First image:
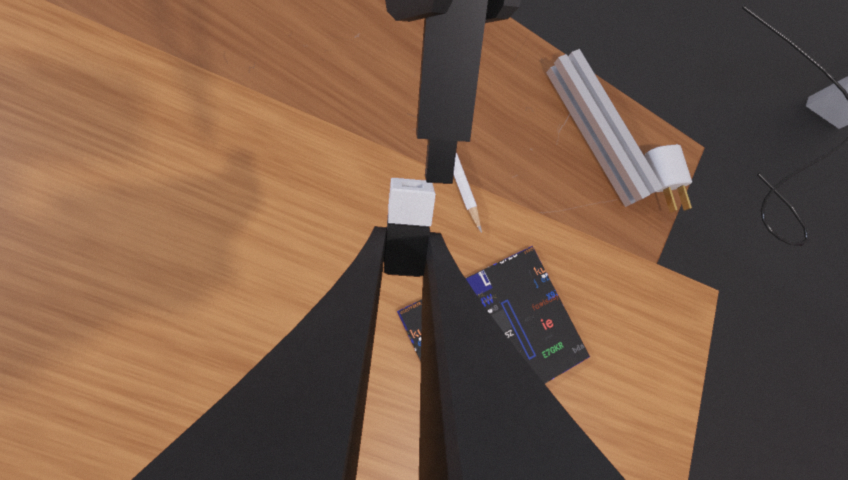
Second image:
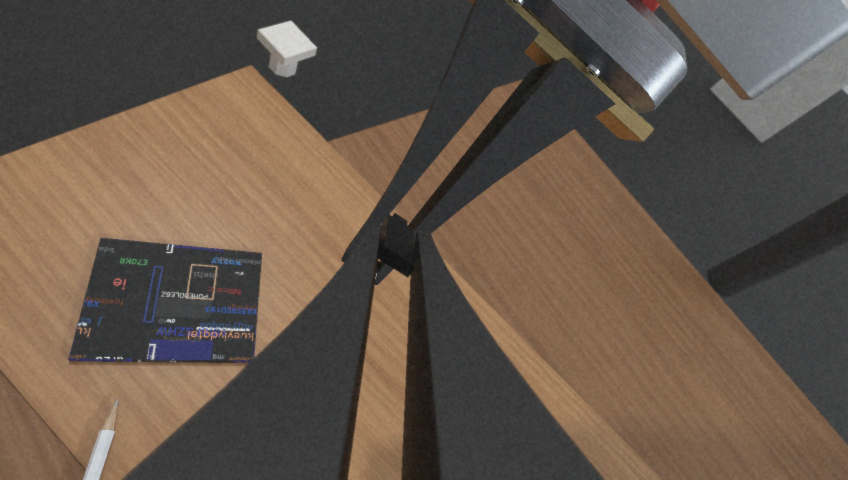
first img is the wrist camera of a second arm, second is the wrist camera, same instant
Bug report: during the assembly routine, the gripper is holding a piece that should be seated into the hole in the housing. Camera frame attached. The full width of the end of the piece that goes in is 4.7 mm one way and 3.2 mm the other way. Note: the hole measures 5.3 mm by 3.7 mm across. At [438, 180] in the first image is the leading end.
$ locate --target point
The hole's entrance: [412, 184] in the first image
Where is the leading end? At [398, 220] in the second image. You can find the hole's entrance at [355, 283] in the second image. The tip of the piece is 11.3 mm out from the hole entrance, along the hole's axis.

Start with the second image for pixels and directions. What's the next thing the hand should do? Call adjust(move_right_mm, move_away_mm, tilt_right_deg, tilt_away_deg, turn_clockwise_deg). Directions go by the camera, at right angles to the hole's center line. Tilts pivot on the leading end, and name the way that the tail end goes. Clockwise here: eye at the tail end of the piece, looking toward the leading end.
adjust(-7.7, 29.2, -2, 0, 1)
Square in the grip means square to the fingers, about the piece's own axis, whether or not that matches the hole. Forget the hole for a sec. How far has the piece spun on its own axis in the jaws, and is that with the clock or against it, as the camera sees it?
27 degrees with the clock
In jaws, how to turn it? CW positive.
-27°
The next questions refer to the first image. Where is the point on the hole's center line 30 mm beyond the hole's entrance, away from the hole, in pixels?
[427, 54]
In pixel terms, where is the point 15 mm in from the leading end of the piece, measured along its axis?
[446, 94]
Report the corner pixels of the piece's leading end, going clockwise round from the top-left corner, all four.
[424, 177], [450, 178], [452, 184], [425, 183]
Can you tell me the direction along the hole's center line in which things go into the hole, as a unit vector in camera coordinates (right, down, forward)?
[-0.12, 0.90, 0.42]
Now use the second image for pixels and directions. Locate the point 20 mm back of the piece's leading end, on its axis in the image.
[397, 238]
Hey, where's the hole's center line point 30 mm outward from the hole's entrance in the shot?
[342, 320]
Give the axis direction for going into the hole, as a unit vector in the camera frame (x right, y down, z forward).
[-0.01, -0.27, 0.96]
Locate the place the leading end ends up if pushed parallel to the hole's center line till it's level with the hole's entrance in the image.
[399, 212]
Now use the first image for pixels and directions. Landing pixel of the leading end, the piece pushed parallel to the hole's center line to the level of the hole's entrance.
[430, 237]
